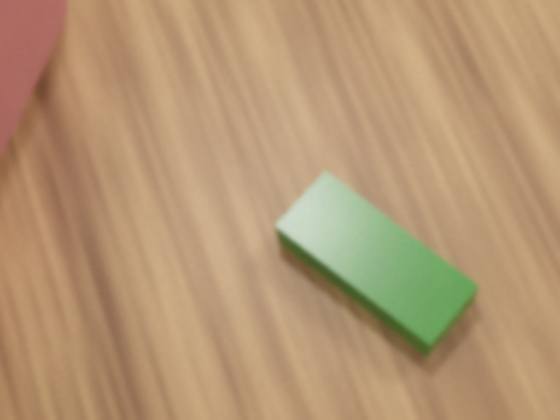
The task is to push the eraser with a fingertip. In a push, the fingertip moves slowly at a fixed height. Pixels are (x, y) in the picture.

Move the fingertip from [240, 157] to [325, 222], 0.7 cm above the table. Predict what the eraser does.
It slides along with almost no turn.
